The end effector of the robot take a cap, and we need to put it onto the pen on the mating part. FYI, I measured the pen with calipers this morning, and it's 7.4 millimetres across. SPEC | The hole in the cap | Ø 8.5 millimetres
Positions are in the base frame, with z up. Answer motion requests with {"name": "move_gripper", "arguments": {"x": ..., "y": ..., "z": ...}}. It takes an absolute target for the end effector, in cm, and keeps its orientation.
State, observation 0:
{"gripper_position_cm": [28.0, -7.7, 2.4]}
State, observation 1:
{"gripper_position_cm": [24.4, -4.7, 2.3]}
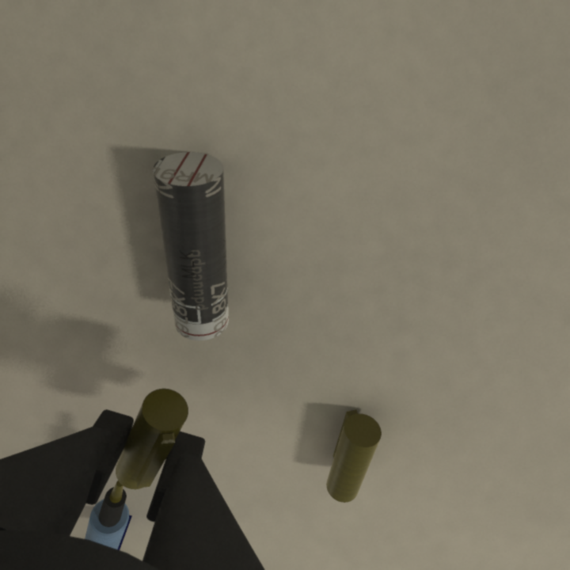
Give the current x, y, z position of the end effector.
[24.4, -4.7, 2.3]
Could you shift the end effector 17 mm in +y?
{"name": "move_gripper", "arguments": {"x": 24.4, "y": -3.0, "z": 2.3}}
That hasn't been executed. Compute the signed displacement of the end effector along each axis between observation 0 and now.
[-3.6, 3.0, -0.1]
